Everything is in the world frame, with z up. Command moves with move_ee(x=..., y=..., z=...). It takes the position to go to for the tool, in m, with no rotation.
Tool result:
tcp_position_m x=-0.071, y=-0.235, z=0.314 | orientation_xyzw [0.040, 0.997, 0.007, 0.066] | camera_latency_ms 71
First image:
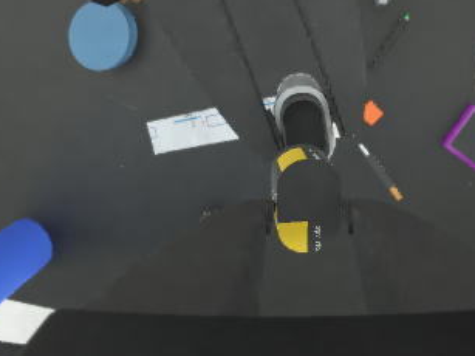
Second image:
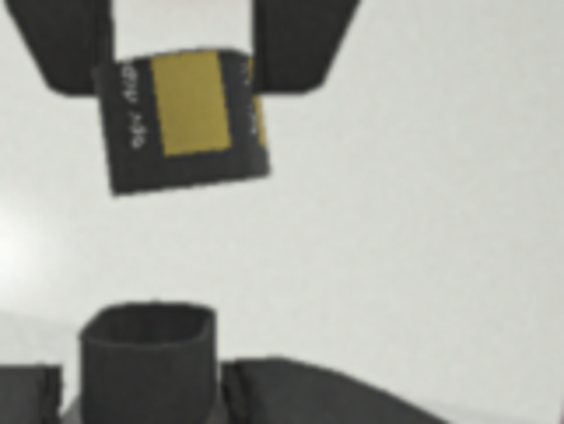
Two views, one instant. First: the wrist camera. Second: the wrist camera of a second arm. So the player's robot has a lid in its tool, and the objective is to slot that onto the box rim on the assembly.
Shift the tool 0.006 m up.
move_ee(x=-0.071, y=-0.235, z=0.320)
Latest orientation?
[0.040, 0.997, 0.007, 0.066]
